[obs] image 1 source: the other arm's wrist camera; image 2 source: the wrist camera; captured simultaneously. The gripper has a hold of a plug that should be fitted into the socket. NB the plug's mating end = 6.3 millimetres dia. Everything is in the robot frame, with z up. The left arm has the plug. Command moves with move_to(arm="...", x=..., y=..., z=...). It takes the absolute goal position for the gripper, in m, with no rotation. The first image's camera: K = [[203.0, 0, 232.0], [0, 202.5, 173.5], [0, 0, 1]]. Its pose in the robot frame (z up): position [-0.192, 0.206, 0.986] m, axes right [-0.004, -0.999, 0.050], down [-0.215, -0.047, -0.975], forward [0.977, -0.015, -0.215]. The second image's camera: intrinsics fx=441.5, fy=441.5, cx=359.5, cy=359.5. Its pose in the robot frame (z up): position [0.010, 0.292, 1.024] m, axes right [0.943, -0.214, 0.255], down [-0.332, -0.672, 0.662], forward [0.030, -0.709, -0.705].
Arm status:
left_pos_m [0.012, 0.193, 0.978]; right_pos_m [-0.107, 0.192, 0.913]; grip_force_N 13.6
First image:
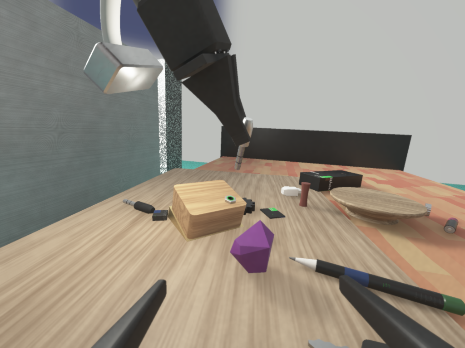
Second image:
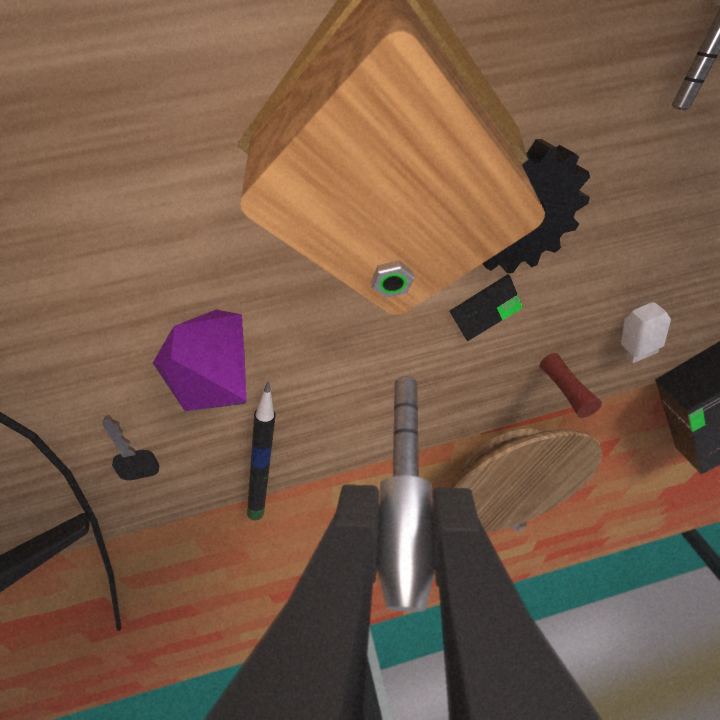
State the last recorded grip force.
13.6 N
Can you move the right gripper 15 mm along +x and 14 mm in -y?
move_to(arm="right", x=-0.092, y=0.178, z=0.913)
